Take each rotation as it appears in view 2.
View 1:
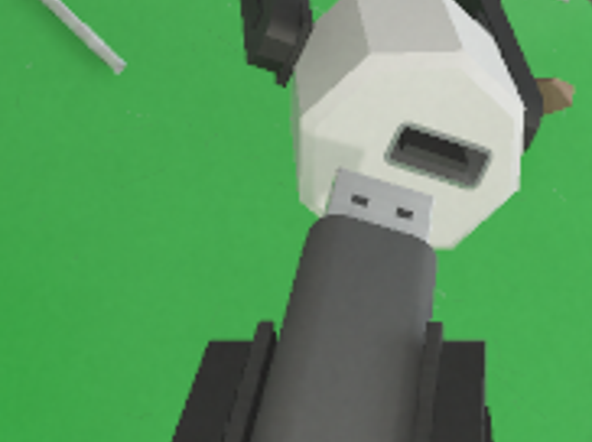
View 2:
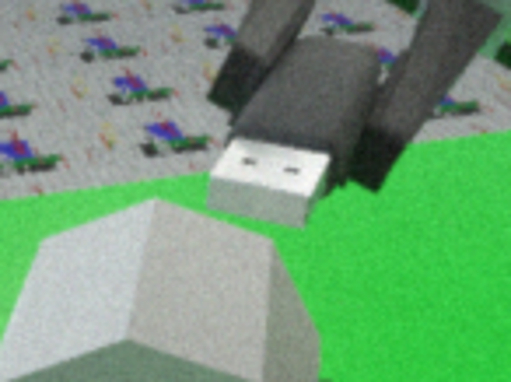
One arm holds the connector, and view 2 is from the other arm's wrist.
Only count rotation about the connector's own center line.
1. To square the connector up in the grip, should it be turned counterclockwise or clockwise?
Clockwise
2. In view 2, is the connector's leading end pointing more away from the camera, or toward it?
Toward
